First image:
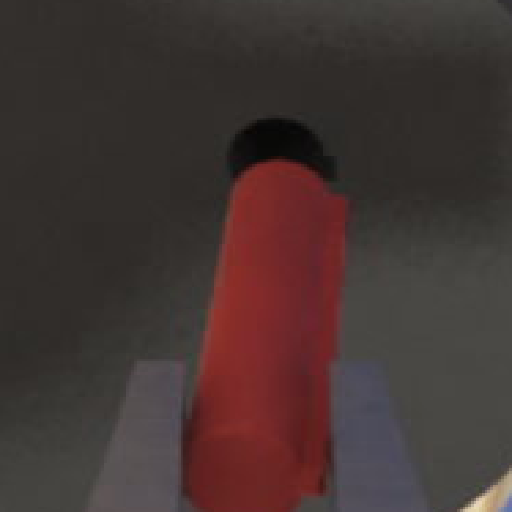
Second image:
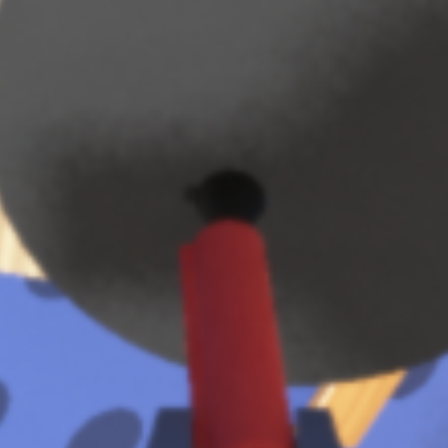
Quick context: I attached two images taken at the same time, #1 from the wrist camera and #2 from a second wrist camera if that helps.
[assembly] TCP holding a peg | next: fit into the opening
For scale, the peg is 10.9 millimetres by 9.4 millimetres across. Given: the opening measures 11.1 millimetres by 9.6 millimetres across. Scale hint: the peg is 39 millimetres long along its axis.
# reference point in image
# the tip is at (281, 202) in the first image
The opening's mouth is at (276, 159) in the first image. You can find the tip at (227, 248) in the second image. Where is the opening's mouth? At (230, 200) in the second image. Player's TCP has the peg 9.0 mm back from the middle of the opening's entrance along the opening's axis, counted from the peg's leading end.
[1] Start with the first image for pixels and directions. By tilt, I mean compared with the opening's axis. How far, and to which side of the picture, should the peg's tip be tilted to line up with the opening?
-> 5° to the left
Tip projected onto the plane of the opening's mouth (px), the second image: (227, 210)
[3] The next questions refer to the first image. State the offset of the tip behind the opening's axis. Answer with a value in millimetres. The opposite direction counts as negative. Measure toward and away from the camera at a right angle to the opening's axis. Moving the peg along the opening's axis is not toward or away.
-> -1.5
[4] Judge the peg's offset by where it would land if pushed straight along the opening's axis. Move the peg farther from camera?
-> Yes
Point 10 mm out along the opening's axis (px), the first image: (277, 222)
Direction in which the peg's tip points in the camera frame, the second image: [-0.09, -0.41, 0.91]
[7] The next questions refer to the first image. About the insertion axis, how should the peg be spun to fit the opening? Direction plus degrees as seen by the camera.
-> CW 11°
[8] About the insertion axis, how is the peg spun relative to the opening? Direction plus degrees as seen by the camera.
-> CCW 11°
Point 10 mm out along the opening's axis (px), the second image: (229, 242)
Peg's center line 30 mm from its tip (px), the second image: (248, 418)
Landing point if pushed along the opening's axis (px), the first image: (280, 146)
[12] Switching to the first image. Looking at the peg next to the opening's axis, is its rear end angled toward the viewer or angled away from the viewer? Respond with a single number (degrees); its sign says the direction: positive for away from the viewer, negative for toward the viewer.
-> -4
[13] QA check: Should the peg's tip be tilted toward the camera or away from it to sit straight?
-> The tip should be tilted 4° toward the camera.
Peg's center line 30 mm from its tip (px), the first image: (252, 408)
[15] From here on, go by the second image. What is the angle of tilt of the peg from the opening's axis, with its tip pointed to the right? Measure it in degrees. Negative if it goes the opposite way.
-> -5
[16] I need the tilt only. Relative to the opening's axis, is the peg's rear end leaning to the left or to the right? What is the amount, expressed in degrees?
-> Right, 5°
